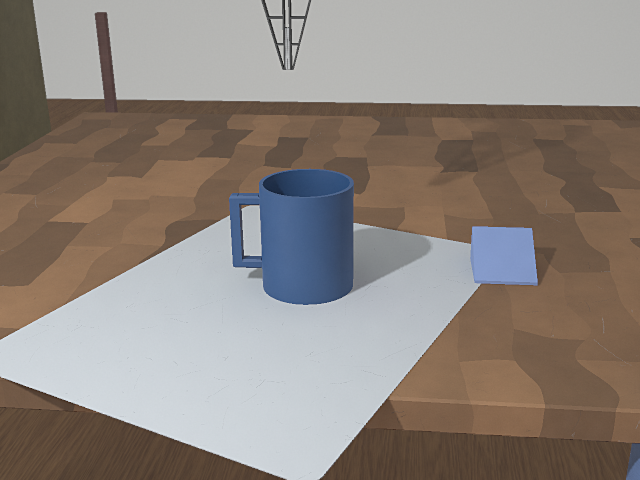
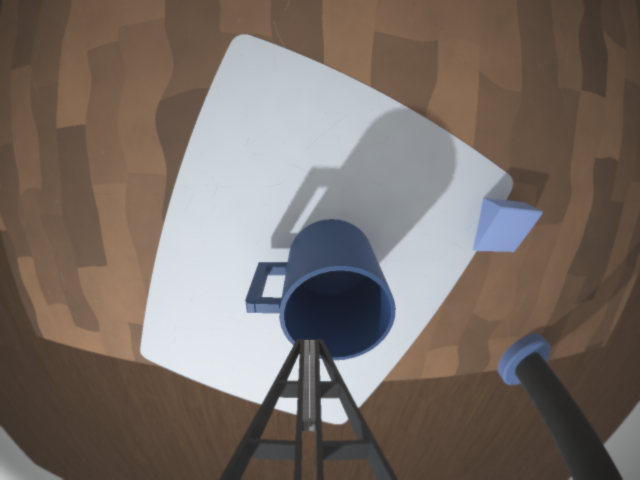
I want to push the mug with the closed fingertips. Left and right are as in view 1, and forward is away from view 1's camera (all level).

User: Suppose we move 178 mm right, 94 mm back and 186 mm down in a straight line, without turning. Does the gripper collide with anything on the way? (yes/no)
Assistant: no
